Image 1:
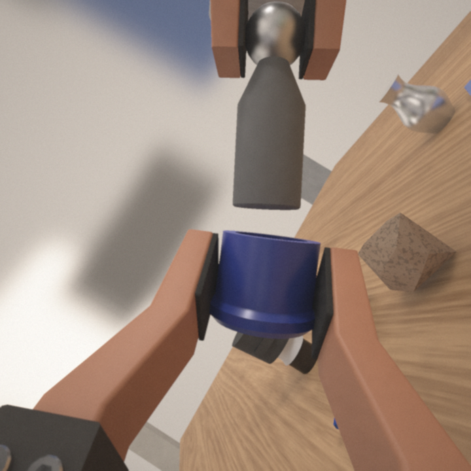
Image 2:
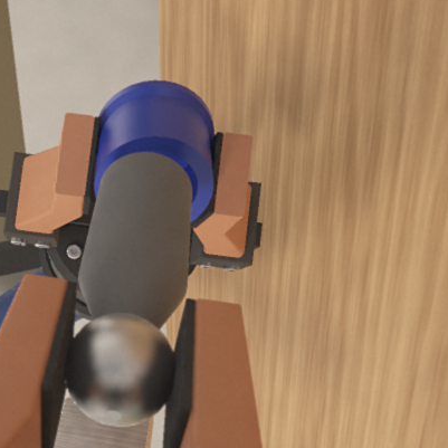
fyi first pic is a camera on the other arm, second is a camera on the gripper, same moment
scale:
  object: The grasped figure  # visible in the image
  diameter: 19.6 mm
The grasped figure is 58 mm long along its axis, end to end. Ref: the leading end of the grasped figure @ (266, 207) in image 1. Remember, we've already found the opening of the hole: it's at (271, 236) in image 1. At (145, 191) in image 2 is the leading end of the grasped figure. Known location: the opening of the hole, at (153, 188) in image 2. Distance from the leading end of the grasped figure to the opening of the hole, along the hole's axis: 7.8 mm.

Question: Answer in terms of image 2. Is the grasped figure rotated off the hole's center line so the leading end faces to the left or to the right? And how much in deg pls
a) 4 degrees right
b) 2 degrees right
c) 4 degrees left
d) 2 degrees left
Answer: a

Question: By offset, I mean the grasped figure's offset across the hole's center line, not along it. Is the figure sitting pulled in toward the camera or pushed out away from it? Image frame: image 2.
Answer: Pulled in toward the camera, 5 mm.

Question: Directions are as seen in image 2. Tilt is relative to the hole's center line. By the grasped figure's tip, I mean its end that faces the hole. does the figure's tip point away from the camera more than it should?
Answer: yes

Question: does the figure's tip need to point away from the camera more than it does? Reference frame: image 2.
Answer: no

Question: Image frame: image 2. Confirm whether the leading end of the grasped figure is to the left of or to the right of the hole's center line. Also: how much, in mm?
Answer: left, 2 mm

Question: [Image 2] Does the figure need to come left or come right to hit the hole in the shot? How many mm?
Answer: Right, 2 mm
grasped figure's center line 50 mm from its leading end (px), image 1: (274, 34)
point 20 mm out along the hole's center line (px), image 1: (280, 164)
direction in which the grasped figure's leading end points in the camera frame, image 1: [-0.05, 1.00, 0.01]
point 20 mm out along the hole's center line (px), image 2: (152, 246)
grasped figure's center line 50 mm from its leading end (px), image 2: (119, 373)
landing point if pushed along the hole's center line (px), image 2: (145, 170)
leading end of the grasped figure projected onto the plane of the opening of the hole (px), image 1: (262, 234)

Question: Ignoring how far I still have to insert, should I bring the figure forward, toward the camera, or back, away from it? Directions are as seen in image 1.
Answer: I should bring it forward.

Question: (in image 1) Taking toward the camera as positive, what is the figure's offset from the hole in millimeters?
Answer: -5 mm

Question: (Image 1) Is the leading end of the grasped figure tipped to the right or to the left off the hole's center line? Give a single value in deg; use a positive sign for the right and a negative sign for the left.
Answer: 4

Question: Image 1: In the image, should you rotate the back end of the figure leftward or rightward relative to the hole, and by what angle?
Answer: Rightward, 4°

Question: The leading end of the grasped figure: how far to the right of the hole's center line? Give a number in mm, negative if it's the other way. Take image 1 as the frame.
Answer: -2

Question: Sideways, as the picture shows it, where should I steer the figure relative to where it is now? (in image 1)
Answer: Further right
